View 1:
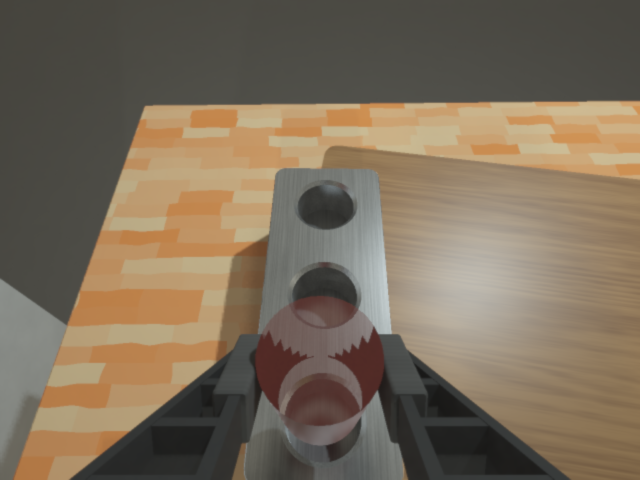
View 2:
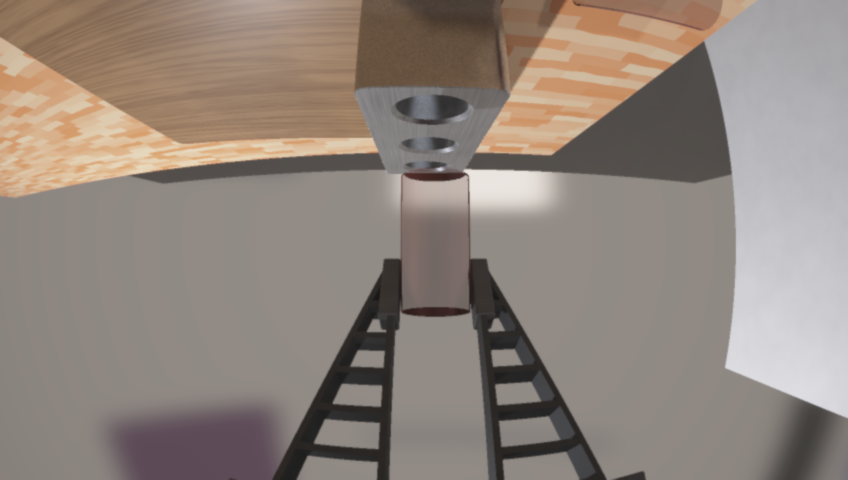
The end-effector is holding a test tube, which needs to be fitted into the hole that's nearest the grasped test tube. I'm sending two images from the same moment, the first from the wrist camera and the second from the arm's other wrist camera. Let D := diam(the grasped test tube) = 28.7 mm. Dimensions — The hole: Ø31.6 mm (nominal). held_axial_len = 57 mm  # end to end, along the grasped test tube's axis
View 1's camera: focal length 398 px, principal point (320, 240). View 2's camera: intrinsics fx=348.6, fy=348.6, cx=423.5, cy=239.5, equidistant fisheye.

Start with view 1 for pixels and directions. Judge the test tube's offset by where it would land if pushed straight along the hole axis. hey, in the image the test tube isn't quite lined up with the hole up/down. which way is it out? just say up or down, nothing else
up
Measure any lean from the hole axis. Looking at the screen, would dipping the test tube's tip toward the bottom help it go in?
Yes
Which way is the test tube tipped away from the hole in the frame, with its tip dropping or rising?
rising
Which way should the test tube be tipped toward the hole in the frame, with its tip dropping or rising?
dropping
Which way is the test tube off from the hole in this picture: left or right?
left
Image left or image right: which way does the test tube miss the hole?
Image left
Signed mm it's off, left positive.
1 mm
